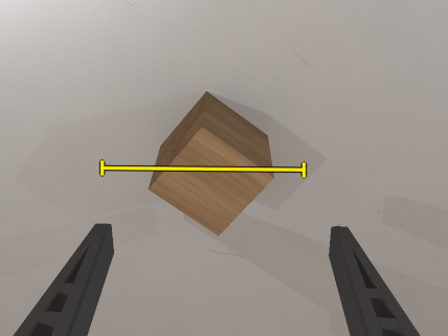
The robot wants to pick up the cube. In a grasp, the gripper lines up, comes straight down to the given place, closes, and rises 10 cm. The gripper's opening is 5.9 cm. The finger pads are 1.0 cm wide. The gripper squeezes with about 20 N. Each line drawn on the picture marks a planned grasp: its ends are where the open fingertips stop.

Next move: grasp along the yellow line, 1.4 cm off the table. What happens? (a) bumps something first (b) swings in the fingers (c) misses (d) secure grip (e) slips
d
